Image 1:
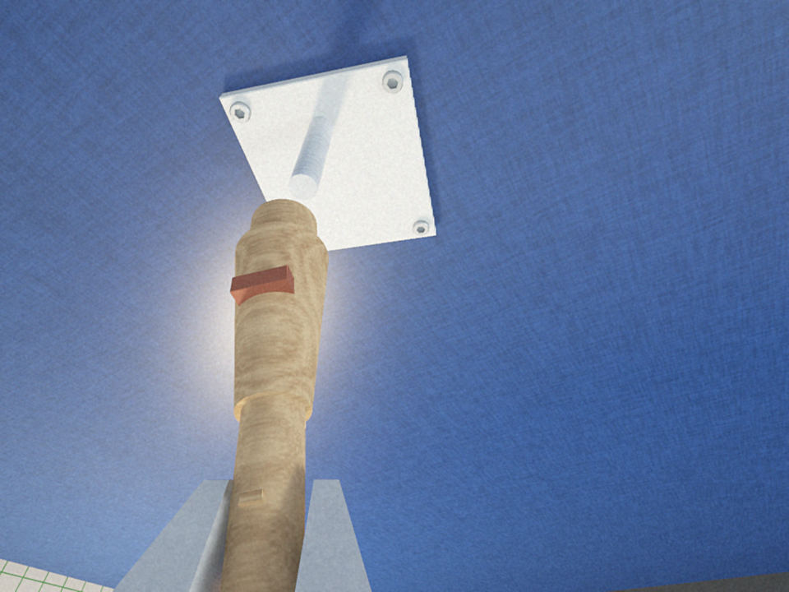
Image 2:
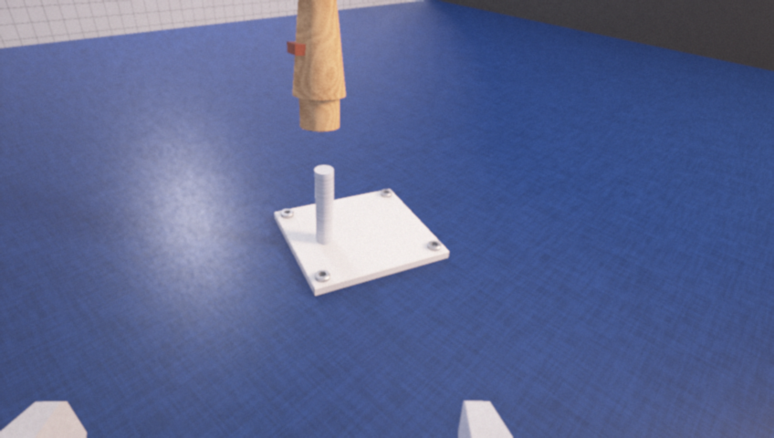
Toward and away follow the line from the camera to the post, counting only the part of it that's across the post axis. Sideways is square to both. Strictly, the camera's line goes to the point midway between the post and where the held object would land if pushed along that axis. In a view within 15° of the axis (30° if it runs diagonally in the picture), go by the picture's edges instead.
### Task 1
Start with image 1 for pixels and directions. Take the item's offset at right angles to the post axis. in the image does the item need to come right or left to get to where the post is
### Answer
right
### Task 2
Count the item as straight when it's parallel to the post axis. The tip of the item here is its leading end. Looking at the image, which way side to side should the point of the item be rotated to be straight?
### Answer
Right
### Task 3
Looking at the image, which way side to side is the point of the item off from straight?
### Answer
Left
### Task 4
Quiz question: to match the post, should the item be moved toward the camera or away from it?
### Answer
Away from it
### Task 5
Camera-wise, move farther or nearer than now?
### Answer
Farther
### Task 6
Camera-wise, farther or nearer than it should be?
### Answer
Nearer
